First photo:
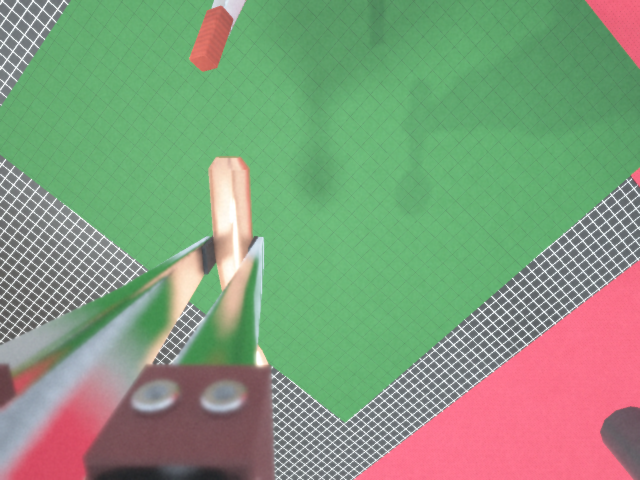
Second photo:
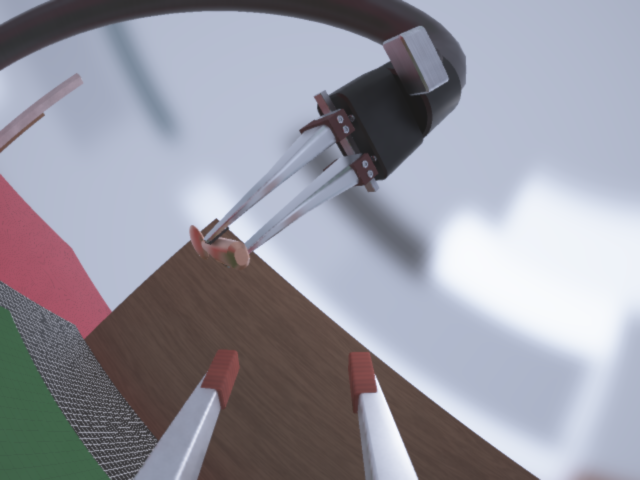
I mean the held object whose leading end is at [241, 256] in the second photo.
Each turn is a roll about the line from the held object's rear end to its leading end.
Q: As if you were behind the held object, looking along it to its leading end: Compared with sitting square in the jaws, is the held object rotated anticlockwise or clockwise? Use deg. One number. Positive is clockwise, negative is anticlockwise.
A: -18.2
